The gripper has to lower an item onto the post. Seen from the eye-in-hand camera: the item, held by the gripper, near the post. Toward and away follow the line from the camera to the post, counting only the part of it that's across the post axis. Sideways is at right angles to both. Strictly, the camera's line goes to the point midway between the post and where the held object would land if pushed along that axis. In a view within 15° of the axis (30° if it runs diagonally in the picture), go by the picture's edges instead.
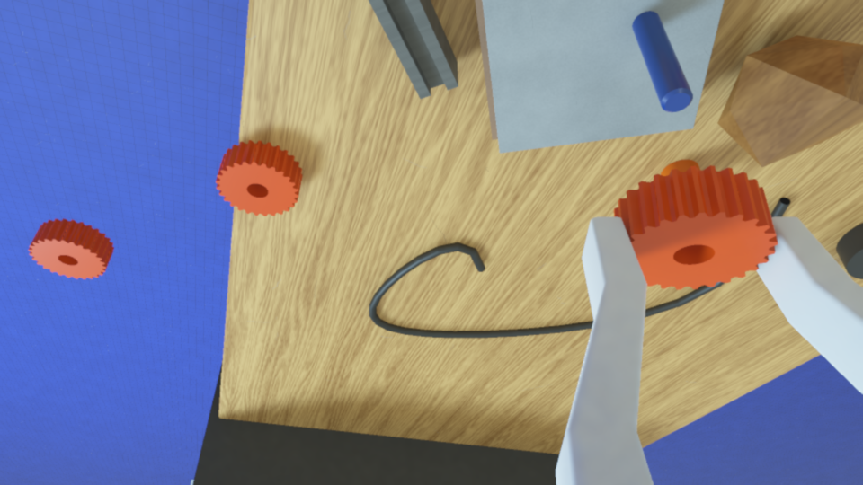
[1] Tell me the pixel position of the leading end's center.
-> (685, 210)

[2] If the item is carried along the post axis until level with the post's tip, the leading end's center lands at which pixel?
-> (657, 128)

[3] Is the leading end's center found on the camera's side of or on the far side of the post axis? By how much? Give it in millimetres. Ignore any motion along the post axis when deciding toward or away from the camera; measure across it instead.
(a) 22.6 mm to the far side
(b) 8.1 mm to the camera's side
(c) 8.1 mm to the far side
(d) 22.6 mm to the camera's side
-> c

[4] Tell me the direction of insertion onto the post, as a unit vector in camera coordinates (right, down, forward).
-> [0.00, -0.79, 0.61]

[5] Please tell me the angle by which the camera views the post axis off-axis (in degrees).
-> 44

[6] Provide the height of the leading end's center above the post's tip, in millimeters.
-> 38.4

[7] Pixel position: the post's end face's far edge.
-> (680, 110)

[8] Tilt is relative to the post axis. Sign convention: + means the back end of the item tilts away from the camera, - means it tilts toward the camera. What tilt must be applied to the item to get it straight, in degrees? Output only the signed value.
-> -2

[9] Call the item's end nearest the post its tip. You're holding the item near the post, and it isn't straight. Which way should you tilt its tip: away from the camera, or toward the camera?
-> away

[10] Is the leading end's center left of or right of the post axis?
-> left

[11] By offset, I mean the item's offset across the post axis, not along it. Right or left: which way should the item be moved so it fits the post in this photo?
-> right

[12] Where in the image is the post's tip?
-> (677, 102)

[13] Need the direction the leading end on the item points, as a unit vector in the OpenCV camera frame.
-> [0.09, -0.84, 0.53]

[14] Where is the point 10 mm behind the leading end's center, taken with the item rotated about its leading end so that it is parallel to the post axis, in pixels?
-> (694, 235)

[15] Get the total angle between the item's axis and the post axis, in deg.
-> 7
